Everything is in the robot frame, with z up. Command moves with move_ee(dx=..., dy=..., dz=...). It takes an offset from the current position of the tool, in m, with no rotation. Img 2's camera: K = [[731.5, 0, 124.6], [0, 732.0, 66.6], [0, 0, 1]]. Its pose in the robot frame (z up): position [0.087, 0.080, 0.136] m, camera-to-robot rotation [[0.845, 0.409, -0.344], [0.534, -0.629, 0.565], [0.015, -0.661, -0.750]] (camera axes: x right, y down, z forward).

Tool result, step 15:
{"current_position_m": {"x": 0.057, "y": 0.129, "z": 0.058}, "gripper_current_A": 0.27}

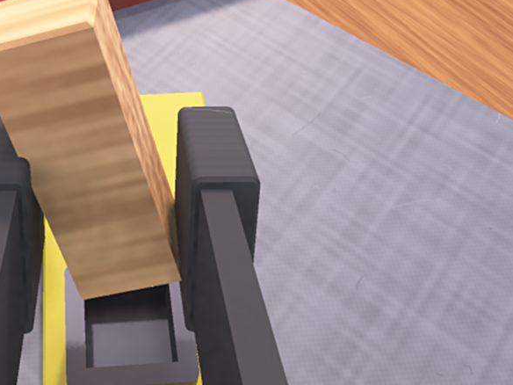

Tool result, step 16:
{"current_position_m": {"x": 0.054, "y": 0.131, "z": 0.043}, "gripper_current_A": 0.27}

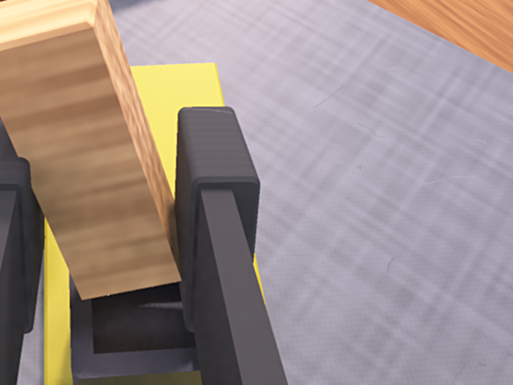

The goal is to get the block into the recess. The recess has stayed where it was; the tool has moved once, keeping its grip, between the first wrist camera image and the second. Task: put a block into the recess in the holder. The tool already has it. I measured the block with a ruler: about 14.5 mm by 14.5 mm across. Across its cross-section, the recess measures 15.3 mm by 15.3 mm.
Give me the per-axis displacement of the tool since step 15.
{"x": -0.003, "y": 0.002, "z": -0.015}
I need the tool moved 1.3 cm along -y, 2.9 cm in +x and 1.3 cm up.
move_ee(dx=0.029, dy=-0.013, dz=0.013)
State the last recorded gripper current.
0.27 A
